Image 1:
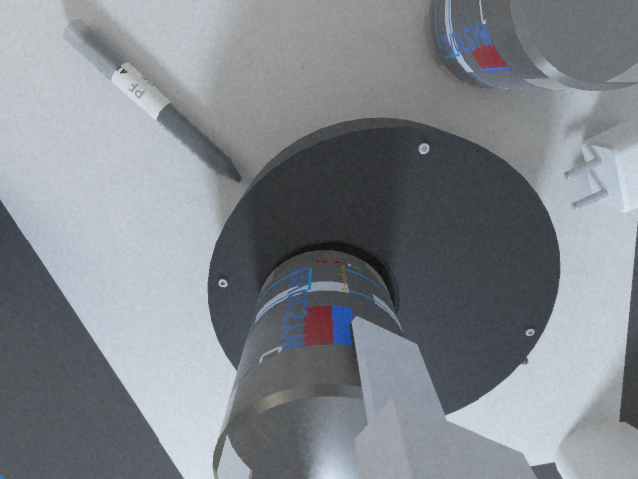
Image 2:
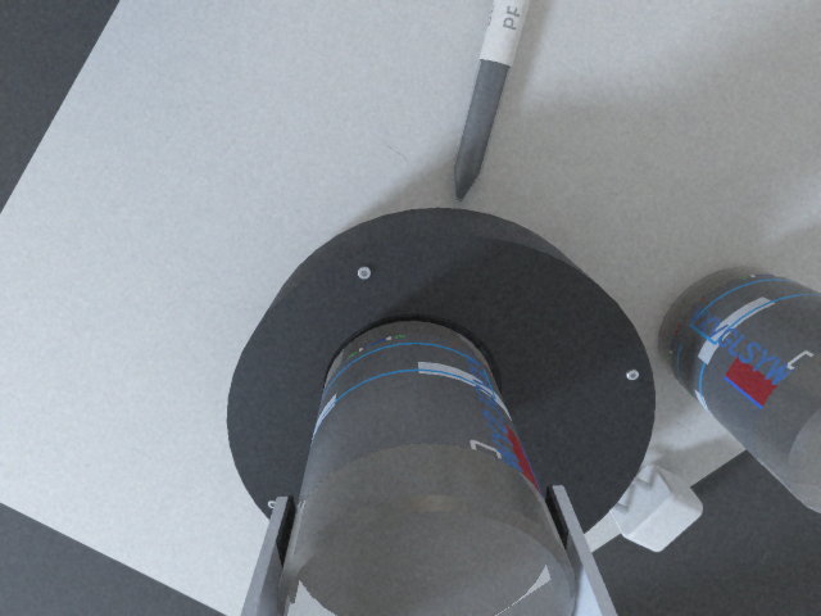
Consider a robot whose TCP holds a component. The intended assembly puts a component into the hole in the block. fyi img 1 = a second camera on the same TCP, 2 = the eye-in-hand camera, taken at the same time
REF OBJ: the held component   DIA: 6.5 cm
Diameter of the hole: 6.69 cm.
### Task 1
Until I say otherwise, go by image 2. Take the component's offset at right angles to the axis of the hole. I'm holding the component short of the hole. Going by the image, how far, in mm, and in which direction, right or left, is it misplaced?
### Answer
1.2 mm, left

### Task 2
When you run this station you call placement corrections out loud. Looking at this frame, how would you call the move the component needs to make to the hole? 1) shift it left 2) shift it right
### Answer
2

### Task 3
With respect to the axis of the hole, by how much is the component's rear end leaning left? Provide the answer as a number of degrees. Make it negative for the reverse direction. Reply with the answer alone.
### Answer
-1

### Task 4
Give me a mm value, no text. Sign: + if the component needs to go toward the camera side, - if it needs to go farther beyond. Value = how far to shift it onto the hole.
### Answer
-2.9

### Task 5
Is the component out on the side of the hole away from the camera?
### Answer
No

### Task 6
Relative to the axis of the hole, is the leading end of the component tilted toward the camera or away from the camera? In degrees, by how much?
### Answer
away, 1°
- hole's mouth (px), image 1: (330, 304)
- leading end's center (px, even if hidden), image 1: (324, 309)
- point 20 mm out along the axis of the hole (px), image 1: (331, 328)
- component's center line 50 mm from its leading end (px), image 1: (326, 382)
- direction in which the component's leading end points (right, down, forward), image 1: [0.01, -0.39, 0.92]
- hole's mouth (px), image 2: (412, 395)
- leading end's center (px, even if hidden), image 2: (409, 396)
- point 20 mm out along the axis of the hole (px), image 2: (414, 426)
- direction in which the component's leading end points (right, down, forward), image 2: [-0.04, -0.39, 0.92]
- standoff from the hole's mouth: 4.8 mm
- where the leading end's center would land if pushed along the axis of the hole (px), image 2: (409, 389)
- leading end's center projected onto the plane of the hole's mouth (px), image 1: (323, 303)
